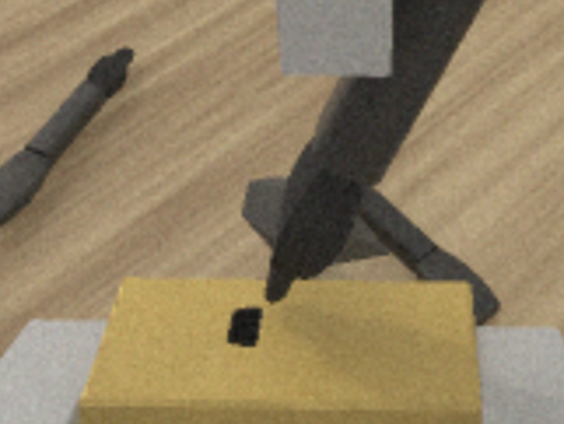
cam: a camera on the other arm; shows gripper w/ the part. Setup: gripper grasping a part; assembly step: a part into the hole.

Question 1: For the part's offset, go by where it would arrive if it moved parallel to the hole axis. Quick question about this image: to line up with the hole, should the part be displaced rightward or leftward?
It should be displaced leftward.
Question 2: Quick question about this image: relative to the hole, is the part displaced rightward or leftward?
It's displaced rightward.
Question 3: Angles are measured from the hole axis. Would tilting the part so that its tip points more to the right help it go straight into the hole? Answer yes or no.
yes
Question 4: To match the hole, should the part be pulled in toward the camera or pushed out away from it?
Pulled in
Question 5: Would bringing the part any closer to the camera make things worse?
No
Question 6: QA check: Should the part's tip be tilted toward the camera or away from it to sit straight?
The tip should be tilted 16° toward the camera.
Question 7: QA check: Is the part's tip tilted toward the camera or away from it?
The tip is tilted 16° away from the camera.
